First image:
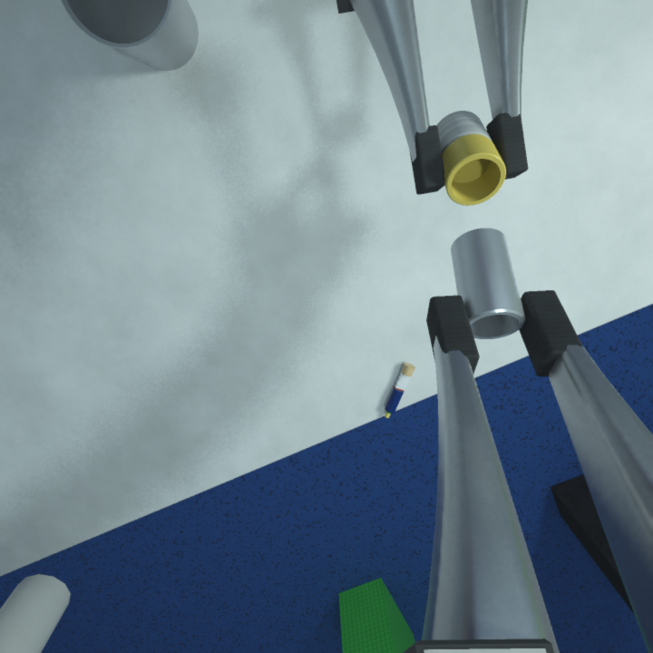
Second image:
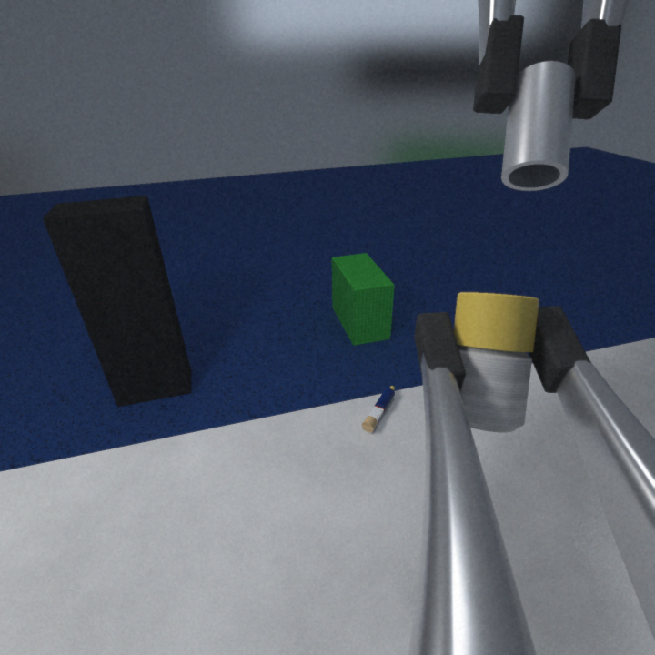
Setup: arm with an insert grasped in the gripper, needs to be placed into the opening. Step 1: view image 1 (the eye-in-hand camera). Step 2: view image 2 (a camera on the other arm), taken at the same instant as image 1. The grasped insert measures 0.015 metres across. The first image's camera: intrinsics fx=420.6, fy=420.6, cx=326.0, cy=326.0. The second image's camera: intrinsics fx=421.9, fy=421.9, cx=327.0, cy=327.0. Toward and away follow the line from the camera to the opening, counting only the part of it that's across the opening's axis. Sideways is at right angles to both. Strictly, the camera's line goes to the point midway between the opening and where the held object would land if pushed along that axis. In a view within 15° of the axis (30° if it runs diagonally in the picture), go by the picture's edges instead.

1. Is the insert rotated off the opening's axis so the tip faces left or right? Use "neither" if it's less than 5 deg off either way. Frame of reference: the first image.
Right
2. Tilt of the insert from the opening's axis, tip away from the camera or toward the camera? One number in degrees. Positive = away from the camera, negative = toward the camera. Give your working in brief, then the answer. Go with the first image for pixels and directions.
If it were straight, the insert would be seen about 43° from end-on
It's seen about 52° from end-on
Its rear end leans 52 - 43 = 9° away from the camera, so its tip points toward the camera
Answer: -9
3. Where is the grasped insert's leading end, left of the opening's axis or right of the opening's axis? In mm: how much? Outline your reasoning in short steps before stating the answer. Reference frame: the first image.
Tip at (478, 246), opening at (475, 181)
Gap along the axis ≈ 30.4 mm
Pushed straight in, it lands at (456, 187)
Its miss has a component of 20.6 px left
Scale that way ≈ 3.34 px/mm
Offset = 20.6 / 3.34 = 6.2 mm
Answer: Left, 6.2 mm
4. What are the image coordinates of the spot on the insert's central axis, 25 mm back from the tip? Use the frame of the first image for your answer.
(493, 322)
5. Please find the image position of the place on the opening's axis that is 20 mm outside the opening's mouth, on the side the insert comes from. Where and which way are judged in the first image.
(491, 217)
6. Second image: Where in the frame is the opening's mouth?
(497, 295)
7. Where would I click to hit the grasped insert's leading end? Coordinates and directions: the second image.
(533, 176)
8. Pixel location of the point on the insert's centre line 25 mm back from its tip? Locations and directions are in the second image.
(541, 85)
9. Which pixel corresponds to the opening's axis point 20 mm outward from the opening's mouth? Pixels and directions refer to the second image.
(506, 215)
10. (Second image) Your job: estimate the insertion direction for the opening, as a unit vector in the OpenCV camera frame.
[-0.09, 0.99, 0.05]
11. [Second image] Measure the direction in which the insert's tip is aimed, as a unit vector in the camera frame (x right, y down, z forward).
[-0.15, 0.98, -0.13]
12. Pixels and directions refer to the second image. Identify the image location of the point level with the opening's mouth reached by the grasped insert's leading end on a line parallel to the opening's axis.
(519, 298)
